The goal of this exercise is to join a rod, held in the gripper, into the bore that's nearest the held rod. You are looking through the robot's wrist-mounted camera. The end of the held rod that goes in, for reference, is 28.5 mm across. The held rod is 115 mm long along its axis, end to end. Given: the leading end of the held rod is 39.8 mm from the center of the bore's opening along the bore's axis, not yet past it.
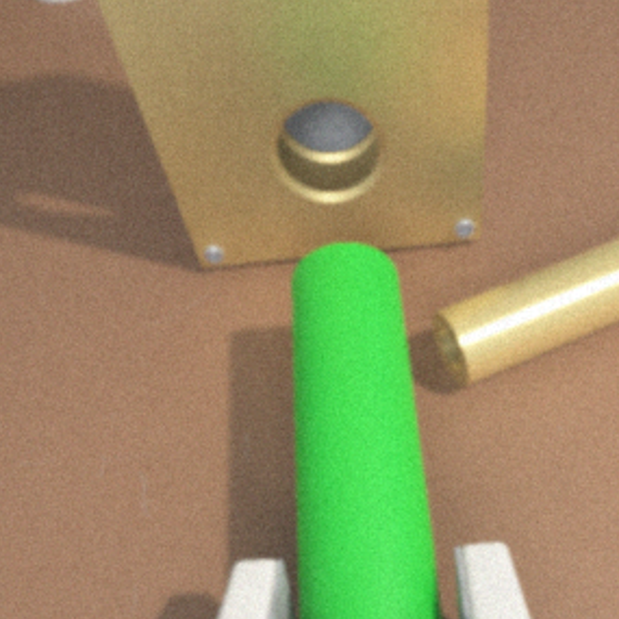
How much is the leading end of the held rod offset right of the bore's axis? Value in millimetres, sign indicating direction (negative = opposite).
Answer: 4

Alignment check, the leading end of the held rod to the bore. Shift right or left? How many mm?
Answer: Left, 4 mm

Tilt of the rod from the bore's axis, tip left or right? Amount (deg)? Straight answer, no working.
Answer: Left, 2.3°

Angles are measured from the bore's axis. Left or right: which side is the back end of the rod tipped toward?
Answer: Right

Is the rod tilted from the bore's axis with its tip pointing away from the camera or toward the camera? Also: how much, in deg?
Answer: Toward, 1.3°

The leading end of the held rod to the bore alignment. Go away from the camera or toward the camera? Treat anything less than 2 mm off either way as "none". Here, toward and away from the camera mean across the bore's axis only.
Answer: Toward

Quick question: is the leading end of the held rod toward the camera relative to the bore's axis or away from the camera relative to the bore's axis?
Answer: Away
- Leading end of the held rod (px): [344, 284]
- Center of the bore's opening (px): [328, 152]
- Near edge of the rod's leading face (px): [344, 242]
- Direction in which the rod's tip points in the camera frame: [-0.08, -0.85, 0.52]
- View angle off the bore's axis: 34.7°
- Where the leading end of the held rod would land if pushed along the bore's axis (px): [342, 188]
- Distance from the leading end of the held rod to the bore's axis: 12 mm
